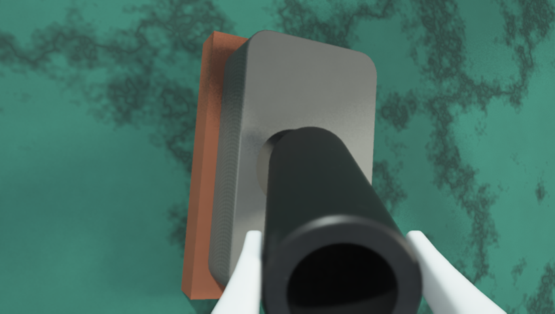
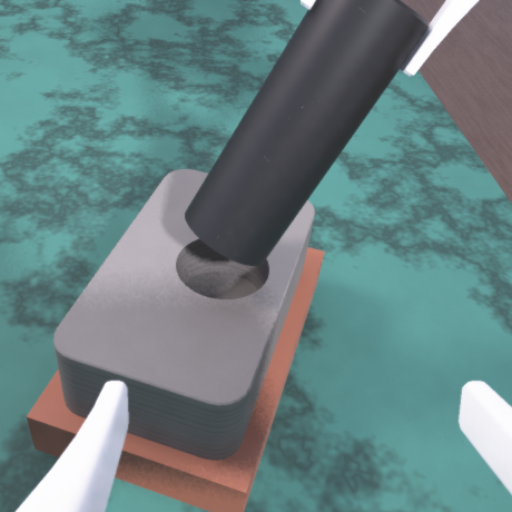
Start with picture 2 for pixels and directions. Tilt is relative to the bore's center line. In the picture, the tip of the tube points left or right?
left
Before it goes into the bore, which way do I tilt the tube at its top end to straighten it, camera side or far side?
Camera side
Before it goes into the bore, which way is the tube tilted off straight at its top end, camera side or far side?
Far side
